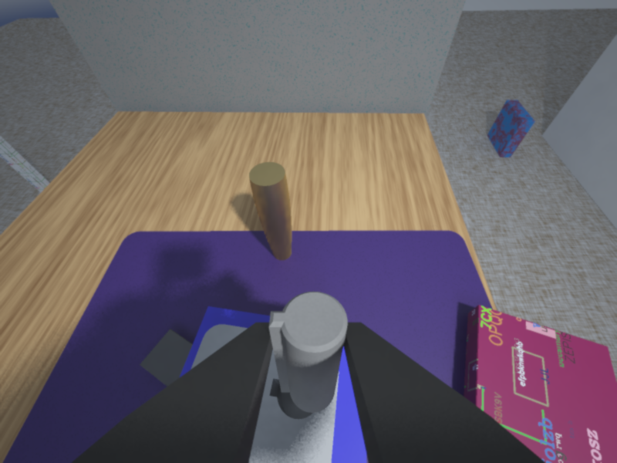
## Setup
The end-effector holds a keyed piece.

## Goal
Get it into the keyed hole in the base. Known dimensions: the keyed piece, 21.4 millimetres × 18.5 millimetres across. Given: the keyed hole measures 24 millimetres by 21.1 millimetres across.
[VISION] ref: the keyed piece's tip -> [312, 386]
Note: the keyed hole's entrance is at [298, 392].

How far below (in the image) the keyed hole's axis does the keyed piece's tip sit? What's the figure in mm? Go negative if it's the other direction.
0.9

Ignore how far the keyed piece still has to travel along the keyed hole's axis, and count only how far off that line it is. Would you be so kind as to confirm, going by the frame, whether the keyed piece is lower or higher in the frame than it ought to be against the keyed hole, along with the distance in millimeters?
Lower, 0.9 mm

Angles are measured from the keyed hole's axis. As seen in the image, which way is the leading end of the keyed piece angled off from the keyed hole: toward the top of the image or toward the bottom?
bottom

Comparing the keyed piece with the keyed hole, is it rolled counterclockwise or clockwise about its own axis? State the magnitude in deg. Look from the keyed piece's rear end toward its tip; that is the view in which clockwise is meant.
counterclockwise, 10 degrees

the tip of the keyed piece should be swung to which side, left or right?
right

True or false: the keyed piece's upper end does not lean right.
false

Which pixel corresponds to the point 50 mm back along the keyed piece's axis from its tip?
[313, 321]

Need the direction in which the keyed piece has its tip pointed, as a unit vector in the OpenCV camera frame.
[0.00, 0.75, 0.66]

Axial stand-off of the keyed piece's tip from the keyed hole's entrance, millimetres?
Unclear from nearly end-on: probably 15 to 31 mm. A look from the side would help.
